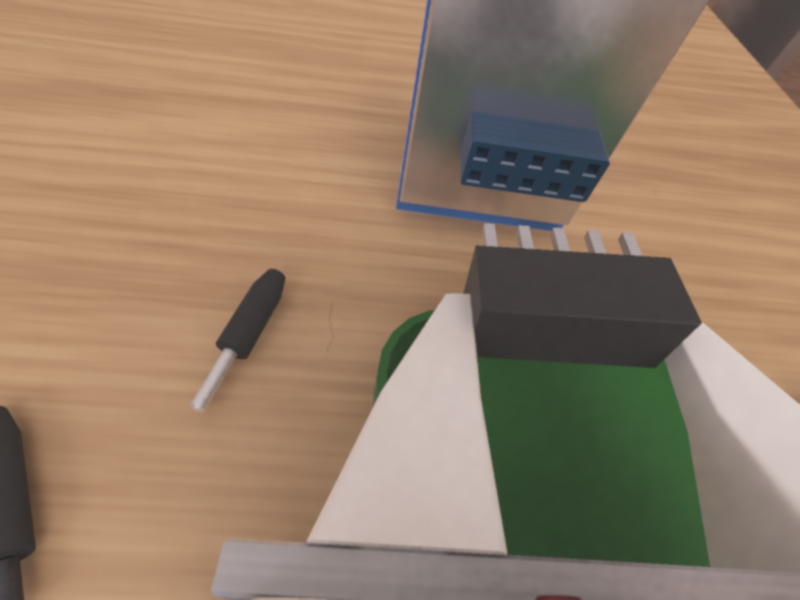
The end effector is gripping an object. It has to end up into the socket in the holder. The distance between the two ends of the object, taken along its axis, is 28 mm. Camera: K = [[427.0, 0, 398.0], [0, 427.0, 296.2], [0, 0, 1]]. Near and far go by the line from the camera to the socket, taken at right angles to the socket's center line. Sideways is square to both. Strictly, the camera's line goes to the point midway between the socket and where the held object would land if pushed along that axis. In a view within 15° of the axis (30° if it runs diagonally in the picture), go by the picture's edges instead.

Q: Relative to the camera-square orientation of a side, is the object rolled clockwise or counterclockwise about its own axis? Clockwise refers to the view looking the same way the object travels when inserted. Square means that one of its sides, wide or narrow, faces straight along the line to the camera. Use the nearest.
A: clockwise
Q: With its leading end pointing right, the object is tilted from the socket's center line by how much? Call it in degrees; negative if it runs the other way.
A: -3
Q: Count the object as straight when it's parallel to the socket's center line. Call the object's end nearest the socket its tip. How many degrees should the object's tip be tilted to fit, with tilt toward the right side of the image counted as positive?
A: 3°
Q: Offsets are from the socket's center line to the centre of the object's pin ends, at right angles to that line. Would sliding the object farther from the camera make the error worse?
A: No
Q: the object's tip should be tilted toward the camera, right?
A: yes
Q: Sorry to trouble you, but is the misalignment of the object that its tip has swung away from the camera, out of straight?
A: Yes
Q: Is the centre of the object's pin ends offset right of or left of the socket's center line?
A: right
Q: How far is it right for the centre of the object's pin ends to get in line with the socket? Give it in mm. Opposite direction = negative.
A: -1.7
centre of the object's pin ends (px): (551, 244)
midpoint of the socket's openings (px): (532, 173)
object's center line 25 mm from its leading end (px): (572, 330)
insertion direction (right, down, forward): [0.08, -0.82, 0.57]
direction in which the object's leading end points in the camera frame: [0.05, -0.78, 0.62]
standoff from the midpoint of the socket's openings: 31.2 mm
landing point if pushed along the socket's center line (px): (537, 162)
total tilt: 4 deg
